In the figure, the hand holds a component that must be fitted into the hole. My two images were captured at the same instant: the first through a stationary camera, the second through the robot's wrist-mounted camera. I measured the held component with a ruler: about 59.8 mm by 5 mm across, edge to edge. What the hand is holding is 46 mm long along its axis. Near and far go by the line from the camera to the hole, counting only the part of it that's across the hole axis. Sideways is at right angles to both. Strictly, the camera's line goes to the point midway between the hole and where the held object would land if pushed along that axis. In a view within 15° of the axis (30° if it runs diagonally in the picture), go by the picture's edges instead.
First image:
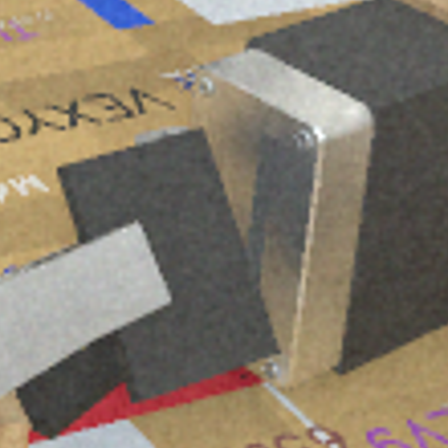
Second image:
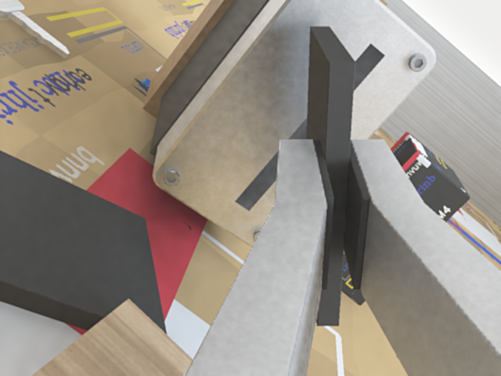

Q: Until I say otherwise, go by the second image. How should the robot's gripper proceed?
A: Tilt the component's tail end 2 deg right and 5 deg away from the camera, pivoting on its leading end. Twist it 38 deg clockwise, as seen from its tail end. Shift the component 1.8 mm left and 1.0 mm away from the camera. Then slide it straight in.
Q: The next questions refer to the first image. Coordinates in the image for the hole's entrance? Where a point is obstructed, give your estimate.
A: (256, 237)
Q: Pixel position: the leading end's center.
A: (236, 239)
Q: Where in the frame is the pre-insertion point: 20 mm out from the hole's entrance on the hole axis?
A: (203, 259)
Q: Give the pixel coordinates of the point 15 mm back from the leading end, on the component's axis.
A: (192, 253)
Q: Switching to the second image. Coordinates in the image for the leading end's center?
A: (315, 137)
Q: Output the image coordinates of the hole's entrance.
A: (306, 132)
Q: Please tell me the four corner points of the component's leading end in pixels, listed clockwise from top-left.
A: (309, 26), (329, 26), (320, 234), (302, 234)
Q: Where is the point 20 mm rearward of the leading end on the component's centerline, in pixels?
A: (322, 162)
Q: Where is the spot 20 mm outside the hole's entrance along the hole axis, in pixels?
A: (317, 159)
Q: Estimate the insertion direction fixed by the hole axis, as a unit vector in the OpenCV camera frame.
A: [-0.06, -0.44, 0.90]
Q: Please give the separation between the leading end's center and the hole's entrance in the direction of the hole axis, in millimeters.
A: 8.2 mm
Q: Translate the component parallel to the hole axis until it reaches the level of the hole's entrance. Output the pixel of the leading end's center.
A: (310, 126)
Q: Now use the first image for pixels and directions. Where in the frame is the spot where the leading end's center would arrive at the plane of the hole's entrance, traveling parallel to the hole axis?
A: (257, 230)
